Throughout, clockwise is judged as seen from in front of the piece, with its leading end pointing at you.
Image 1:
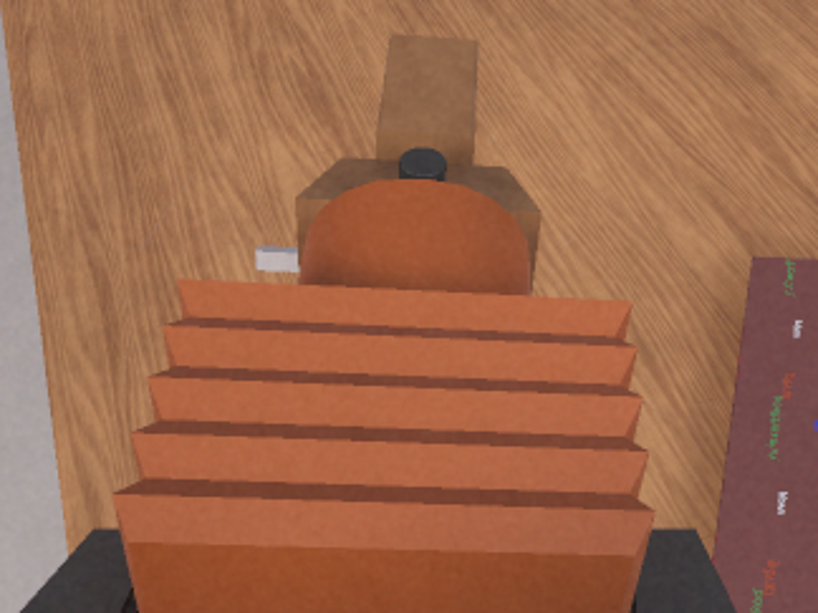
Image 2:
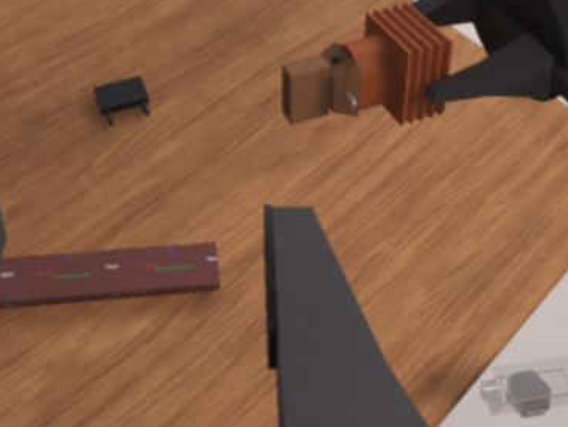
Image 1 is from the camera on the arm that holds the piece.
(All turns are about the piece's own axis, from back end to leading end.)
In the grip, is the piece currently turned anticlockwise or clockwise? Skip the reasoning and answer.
Anticlockwise
